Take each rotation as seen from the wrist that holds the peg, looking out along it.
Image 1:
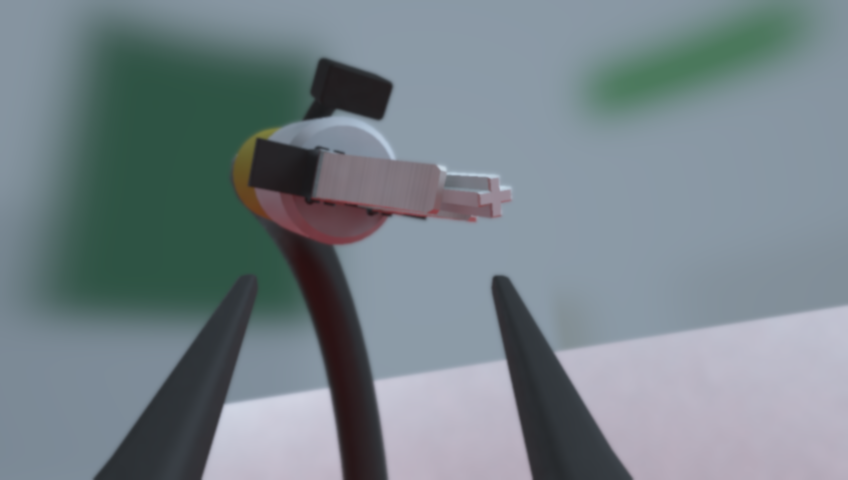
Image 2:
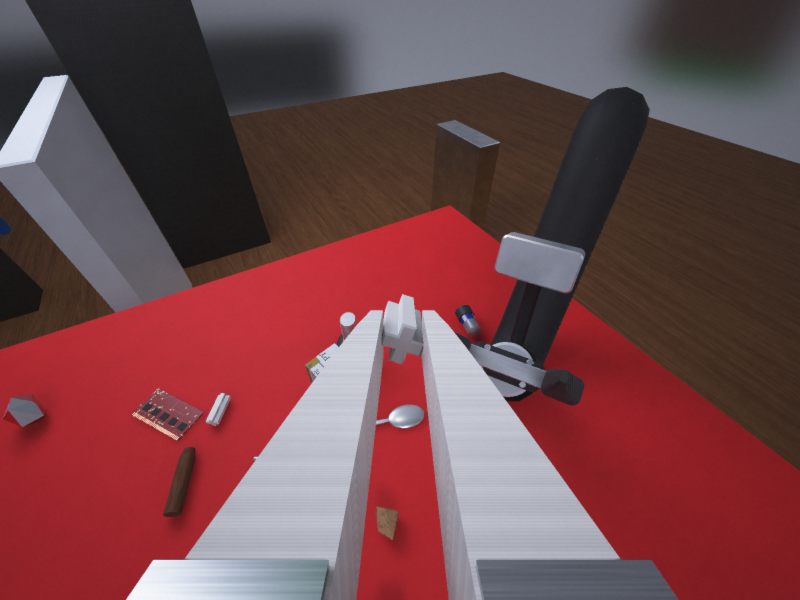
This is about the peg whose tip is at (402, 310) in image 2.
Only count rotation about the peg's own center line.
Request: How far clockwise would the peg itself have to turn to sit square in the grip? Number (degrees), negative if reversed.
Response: -19

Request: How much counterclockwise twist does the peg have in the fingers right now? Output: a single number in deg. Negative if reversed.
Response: -19
